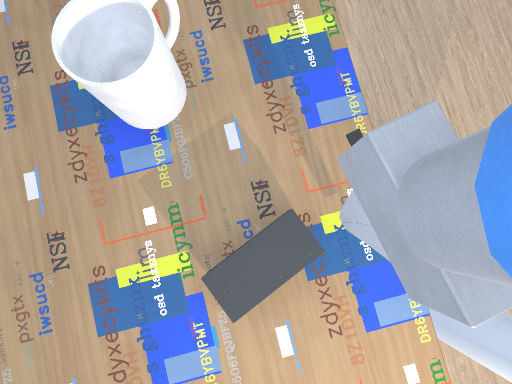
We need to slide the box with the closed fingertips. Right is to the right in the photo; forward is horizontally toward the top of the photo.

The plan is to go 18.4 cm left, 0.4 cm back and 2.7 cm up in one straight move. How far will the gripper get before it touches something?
About 3.9 cm
